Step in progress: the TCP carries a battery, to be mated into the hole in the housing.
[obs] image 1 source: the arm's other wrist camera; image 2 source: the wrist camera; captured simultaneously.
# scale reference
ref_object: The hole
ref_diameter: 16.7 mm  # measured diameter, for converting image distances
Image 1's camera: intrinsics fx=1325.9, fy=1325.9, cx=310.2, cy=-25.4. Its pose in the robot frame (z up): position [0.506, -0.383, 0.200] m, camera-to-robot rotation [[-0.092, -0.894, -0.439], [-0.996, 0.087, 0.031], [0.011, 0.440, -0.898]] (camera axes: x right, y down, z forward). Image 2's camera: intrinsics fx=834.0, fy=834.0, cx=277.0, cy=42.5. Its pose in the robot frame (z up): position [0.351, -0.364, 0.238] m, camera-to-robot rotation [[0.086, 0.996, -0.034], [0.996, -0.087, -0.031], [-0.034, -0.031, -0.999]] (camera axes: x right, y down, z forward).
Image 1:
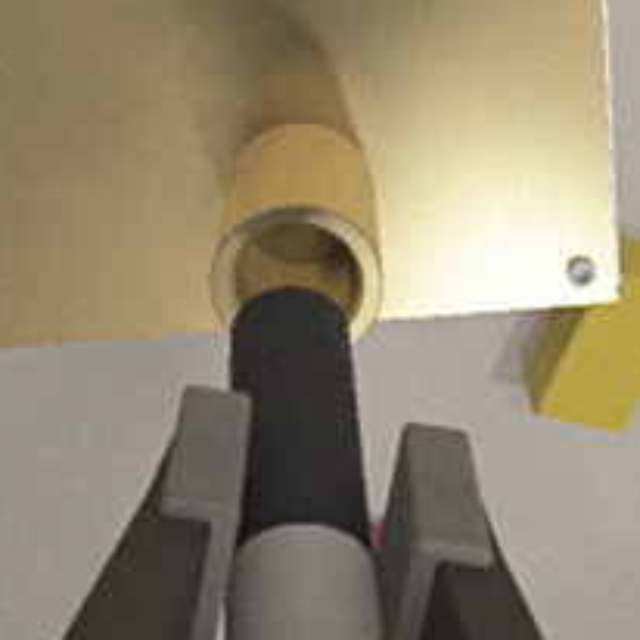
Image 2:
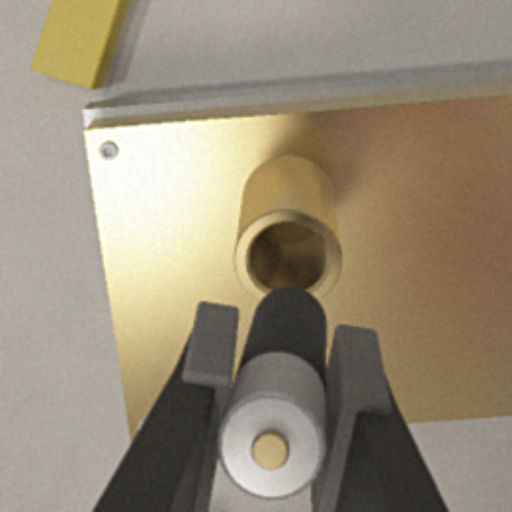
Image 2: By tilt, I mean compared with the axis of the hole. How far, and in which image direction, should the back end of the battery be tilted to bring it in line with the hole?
3° to the right

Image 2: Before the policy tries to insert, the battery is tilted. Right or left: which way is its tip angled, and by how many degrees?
Right, 3 degrees

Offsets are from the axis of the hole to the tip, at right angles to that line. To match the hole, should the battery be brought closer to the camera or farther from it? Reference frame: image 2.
Closer

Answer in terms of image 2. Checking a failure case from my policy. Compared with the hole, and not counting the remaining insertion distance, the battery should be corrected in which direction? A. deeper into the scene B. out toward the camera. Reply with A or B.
B

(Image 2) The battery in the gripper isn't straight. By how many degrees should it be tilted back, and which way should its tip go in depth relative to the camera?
13°, tip toward the camera
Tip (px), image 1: (289, 332)
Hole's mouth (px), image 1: (296, 286)
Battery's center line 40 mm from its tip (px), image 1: (302, 623)
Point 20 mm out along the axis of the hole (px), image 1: (292, 360)
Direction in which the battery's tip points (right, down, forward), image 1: [-0.04, -0.42, 0.91]
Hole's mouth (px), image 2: (288, 260)
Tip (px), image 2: (289, 323)
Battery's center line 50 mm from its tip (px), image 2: (270, 447)
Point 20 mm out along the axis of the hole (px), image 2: (288, 309)
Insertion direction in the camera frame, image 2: [0.01, -0.21, 0.98]
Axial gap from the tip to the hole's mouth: 19 mm
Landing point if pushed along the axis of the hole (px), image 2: (289, 274)
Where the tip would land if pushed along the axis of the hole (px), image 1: (293, 263)

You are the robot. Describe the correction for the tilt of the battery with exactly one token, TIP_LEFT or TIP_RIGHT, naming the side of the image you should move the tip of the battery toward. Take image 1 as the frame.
TIP_RIGHT
